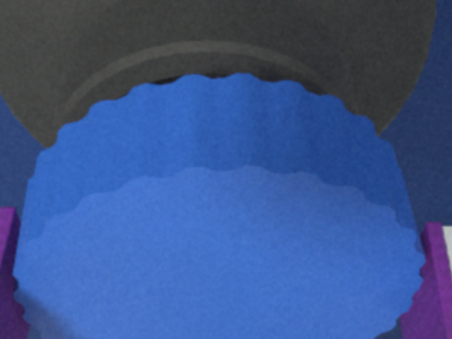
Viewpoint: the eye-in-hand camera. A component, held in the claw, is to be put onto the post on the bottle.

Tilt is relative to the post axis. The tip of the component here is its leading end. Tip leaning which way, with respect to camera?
Toward the camera.
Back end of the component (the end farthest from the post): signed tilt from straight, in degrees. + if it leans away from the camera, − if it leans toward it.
2°
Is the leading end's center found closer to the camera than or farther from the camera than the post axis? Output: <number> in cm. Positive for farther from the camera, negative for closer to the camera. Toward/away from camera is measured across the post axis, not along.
0.05
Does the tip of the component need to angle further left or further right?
Further right
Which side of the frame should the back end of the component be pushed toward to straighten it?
Left
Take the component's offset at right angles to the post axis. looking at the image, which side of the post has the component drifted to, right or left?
right
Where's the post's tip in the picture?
(207, 178)
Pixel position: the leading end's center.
(215, 218)
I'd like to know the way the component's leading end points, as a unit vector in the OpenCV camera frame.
[-0.04, -0.81, 0.58]
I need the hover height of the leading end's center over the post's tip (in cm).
0.62 cm
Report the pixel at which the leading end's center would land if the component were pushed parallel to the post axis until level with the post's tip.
(214, 181)
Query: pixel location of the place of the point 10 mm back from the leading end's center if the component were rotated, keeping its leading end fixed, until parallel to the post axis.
(216, 286)
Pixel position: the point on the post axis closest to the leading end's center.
(207, 215)
